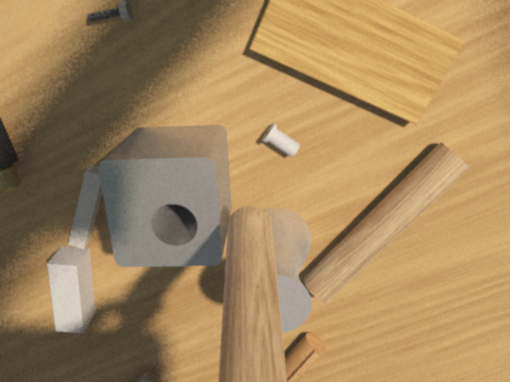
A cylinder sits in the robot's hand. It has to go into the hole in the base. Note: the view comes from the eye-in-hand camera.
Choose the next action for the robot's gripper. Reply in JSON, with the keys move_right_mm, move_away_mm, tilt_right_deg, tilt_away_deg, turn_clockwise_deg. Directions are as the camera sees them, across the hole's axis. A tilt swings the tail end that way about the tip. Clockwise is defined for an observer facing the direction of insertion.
{"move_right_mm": -32.2, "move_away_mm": 11.5, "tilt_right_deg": -5, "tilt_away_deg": -5, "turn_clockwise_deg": 0}
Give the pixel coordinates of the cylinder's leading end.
(250, 225)
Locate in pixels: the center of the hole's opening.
(174, 225)
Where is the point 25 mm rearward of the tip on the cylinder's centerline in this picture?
(250, 259)
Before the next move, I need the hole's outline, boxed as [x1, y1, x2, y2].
[151, 204, 197, 245]
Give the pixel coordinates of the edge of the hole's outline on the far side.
(169, 244)
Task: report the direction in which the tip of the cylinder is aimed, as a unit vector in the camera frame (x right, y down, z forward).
[-0.02, -0.47, 0.88]
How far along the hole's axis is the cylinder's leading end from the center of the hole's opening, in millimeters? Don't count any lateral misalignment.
3 mm
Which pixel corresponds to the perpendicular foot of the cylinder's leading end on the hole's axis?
(172, 228)
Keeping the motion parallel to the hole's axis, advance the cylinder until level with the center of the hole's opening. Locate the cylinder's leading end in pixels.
(250, 221)
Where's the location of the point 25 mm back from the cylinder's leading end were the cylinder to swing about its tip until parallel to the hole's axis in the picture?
(247, 253)
